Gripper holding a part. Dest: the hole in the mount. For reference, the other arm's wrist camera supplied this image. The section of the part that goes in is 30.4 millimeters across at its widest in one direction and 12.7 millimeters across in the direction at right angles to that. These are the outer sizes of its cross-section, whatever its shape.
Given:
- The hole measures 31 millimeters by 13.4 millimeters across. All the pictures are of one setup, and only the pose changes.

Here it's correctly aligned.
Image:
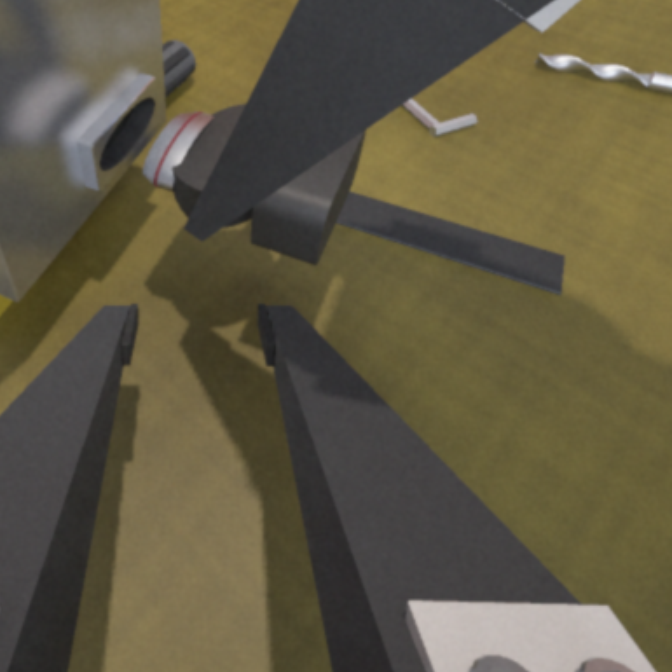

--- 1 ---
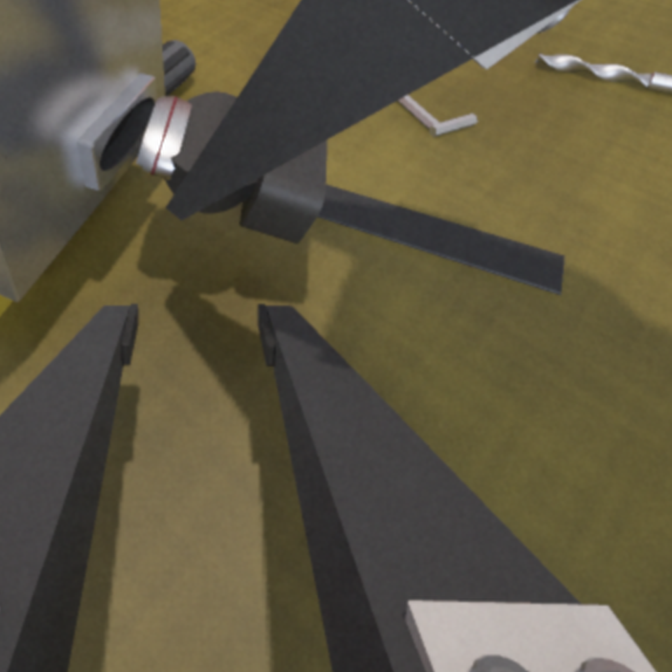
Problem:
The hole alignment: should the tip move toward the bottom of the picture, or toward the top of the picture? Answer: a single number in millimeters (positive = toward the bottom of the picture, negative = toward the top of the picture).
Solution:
2.5
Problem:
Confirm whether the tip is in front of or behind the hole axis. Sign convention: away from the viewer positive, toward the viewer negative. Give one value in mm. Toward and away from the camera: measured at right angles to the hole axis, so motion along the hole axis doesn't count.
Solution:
2.1
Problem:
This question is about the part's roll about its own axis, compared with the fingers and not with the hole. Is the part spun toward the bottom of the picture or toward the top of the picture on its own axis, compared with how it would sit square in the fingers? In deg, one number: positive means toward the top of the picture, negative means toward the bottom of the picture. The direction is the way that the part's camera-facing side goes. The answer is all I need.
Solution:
3
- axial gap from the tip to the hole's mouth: 4.3 mm

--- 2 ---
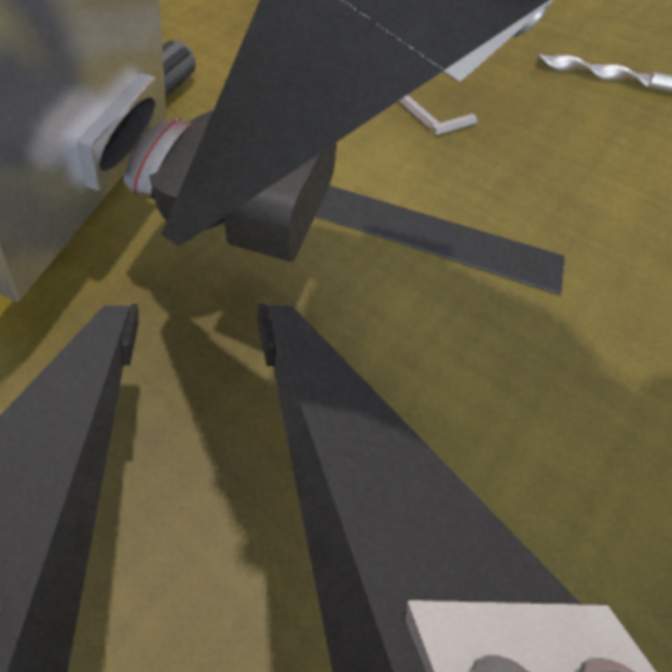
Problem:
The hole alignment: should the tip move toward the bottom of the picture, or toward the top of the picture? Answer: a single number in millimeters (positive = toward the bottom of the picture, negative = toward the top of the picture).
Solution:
-3.9
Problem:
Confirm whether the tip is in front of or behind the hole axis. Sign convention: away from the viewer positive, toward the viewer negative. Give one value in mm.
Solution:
4.0
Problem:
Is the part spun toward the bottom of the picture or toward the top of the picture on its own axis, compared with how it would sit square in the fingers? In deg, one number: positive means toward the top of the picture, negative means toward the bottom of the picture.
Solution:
0
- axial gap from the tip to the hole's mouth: 5.2 mm

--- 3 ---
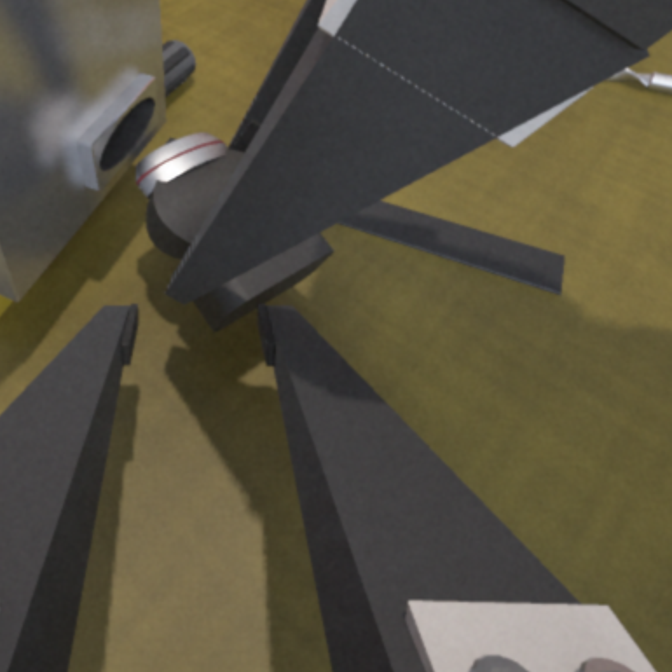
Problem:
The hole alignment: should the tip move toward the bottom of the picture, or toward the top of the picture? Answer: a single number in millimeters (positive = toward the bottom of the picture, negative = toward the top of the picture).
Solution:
-1.3
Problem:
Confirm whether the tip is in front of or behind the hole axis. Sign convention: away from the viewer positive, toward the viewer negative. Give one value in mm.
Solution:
7.4
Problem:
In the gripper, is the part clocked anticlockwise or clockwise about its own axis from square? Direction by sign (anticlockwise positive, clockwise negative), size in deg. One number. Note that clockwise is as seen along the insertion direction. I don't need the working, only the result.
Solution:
9
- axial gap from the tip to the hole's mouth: 11.4 mm

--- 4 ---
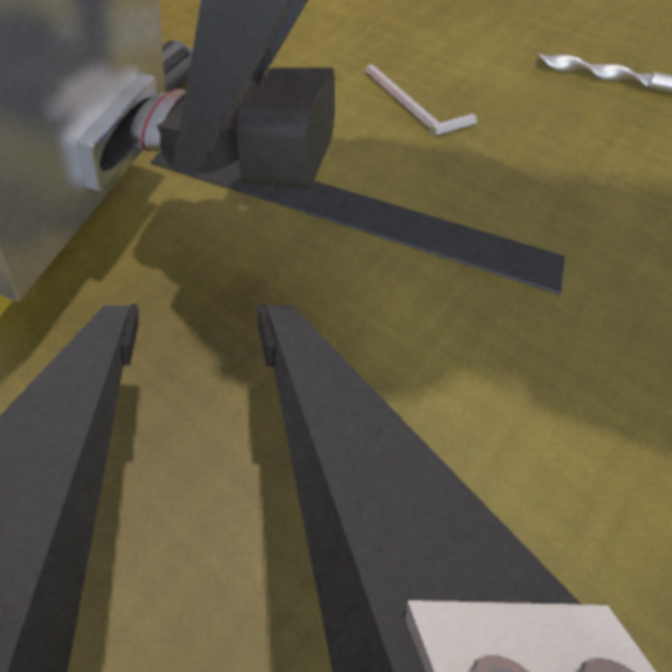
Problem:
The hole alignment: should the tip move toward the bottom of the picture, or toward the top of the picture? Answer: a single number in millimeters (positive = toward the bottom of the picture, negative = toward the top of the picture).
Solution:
5.3
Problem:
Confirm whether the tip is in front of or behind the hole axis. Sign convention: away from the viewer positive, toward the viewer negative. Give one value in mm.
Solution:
5.8
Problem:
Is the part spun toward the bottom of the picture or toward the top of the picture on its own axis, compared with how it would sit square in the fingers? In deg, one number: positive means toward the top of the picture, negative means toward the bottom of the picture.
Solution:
0
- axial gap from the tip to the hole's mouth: 2.3 mm

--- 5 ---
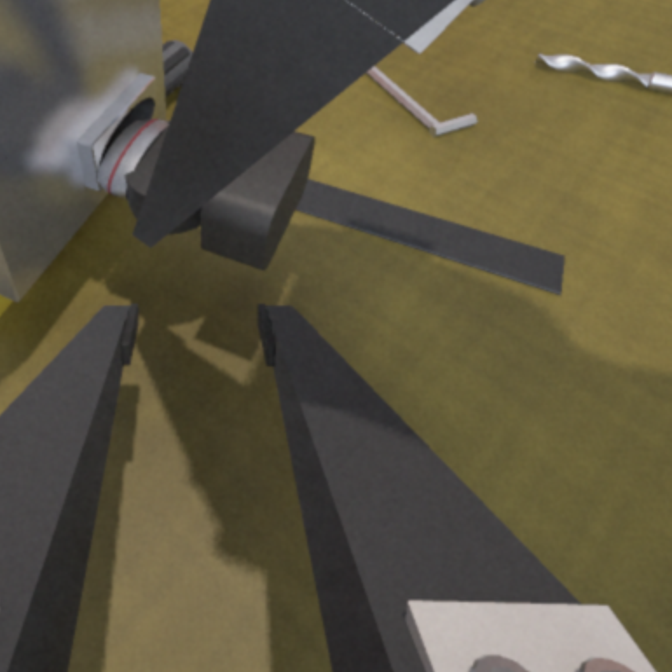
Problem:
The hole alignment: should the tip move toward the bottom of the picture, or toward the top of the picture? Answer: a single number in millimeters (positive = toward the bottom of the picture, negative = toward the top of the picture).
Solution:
-5.3
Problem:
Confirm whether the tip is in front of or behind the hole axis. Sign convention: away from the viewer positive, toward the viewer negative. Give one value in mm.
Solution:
-2.1
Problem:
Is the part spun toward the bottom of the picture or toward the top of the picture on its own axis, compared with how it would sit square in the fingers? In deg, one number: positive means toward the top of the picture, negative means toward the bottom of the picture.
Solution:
0
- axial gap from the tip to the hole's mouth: 0.3 mm

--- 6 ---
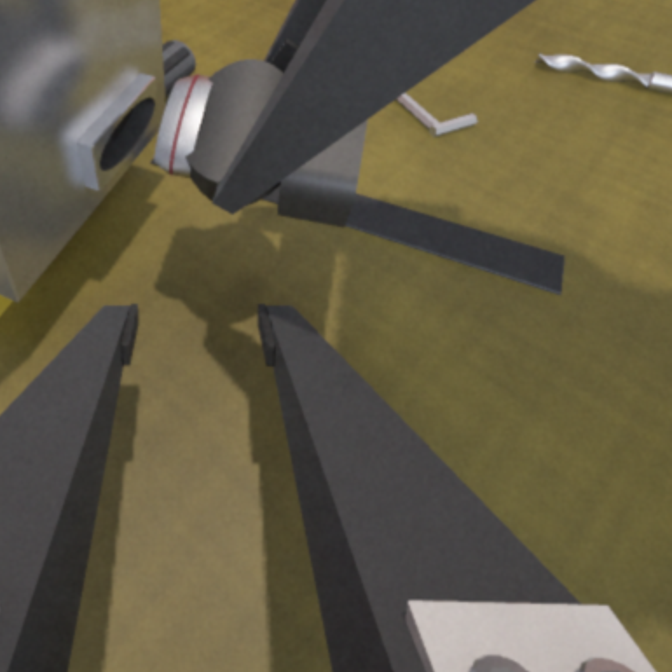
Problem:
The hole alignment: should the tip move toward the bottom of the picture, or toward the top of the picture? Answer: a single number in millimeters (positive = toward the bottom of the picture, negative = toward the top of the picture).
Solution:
6.0
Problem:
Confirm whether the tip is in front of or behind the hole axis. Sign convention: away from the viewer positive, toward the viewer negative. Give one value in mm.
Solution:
-5.9
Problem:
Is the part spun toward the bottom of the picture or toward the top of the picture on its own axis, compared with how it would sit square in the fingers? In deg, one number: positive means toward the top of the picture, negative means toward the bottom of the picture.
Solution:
-19
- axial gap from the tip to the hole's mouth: 12.9 mm
